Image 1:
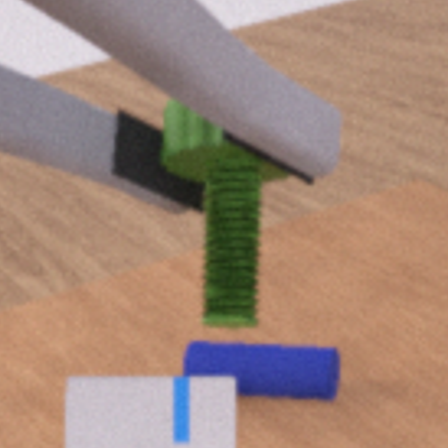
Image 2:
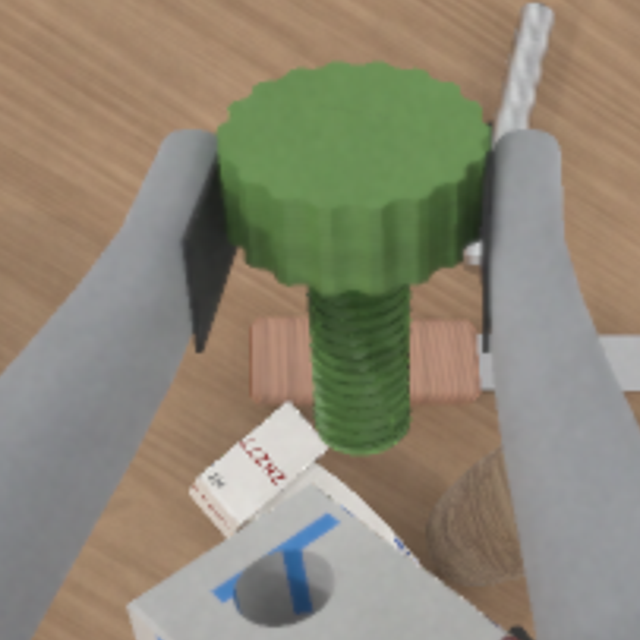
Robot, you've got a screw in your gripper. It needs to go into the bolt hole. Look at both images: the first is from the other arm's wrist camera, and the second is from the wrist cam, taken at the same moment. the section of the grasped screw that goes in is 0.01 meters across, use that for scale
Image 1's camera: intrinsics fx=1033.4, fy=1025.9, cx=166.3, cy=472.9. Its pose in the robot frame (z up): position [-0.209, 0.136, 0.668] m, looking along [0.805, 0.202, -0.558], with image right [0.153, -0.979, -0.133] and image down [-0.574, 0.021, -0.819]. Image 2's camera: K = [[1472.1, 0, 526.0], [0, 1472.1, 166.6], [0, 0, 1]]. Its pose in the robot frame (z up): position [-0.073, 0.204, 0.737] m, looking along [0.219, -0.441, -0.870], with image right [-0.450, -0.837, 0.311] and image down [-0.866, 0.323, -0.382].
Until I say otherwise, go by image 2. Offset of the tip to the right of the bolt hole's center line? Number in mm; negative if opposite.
10.6
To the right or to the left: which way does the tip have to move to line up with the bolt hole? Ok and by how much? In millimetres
10.6 mm left
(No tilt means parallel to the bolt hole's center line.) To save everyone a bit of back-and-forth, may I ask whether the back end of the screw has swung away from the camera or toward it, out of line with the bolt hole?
Toward
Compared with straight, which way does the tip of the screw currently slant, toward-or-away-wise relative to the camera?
Away from the camera
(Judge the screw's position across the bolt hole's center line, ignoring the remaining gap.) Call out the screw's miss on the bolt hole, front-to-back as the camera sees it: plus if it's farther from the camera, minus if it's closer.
+6.5 mm
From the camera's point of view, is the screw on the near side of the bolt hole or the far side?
The far side.
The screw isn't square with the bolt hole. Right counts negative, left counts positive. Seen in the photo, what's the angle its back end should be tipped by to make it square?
5°
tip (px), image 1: (229, 325)
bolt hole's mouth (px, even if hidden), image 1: (154, 405)
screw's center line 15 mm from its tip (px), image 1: (232, 235)
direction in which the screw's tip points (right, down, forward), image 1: [-0.03, 1.00, 0.01]
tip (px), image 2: (362, 423)
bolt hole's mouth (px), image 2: (284, 587)
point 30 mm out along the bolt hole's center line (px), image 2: (237, 354)
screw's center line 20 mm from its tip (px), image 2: (358, 269)
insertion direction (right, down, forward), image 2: [0.06, 0.86, 0.51]
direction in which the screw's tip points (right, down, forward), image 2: [-0.04, 0.82, 0.57]
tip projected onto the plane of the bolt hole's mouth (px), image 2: (377, 520)
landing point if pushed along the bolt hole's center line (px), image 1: (230, 405)
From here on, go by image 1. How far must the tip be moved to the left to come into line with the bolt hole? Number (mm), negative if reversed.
12.4
